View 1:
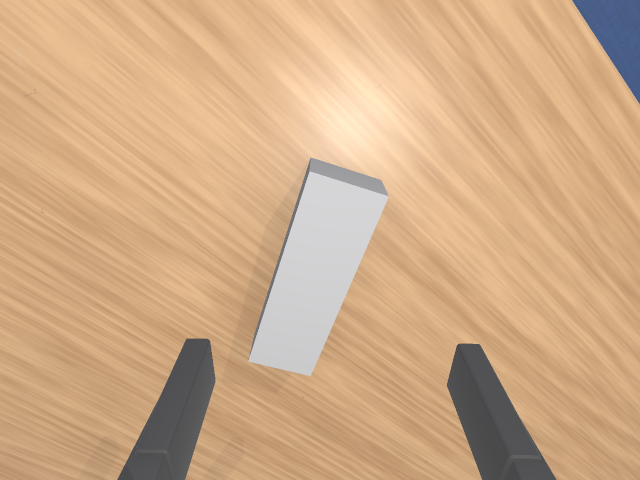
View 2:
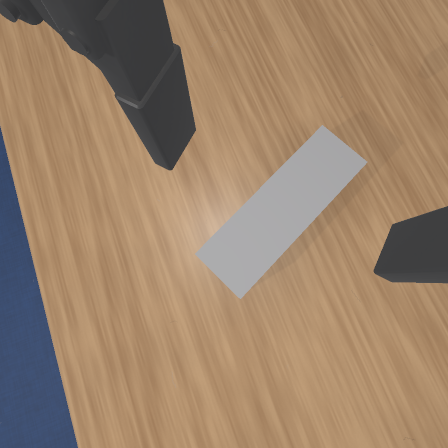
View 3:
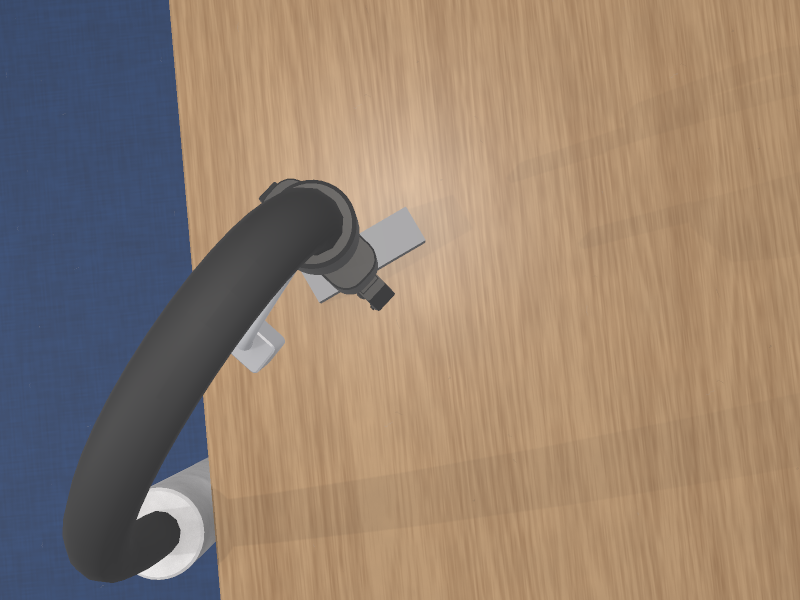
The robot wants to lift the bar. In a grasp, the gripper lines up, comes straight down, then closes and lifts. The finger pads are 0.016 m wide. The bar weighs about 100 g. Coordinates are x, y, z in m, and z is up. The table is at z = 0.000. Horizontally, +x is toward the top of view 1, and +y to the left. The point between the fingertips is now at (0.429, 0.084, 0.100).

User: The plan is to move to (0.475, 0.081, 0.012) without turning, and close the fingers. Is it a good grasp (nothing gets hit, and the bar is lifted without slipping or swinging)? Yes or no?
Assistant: No

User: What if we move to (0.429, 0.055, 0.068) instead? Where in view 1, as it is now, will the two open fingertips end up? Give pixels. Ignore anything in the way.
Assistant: (307, 299) and (498, 303)

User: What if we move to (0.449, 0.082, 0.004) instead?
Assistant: (257, 196) and (403, 199)
